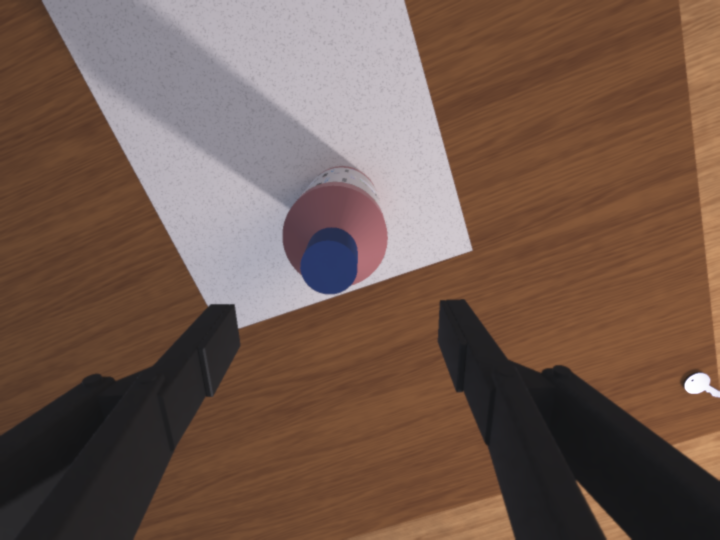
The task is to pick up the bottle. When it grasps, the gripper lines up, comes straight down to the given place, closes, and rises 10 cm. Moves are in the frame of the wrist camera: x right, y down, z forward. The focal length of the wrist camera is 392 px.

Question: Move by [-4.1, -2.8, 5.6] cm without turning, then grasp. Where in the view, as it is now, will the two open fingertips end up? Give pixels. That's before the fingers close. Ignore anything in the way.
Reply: [195, 261] and [344, 258]

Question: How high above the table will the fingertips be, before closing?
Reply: 14.8 cm

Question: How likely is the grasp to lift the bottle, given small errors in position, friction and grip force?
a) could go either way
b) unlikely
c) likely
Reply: b
